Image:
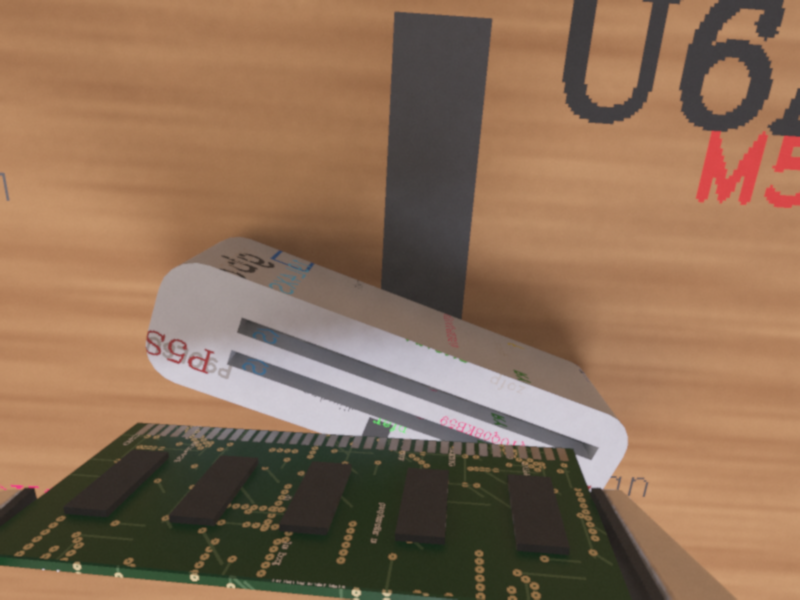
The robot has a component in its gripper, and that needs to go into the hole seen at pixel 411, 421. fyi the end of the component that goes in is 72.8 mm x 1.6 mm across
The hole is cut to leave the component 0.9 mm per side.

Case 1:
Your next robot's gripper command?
Tilt the component's tail end 7° to the right and 3° away from the viewer, pivoting on its leading end. Roll it 22° clockwise, as seen from its tail end. Shift the component 11.5 mm to the right and 5.2 mm away from the viewer. Then push it straight in.
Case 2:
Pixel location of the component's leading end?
(345, 438)
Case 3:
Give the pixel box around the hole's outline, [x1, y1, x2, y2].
[226, 349, 582, 487]
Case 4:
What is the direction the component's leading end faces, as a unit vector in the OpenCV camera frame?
[0.11, -0.24, 0.96]
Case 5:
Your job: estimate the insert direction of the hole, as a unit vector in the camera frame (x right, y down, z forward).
[0.00, -0.31, 0.95]
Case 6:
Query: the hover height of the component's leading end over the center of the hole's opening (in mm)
15.4
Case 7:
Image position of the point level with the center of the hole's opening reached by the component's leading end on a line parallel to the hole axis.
(355, 393)
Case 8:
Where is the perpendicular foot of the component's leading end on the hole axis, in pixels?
(411, 471)
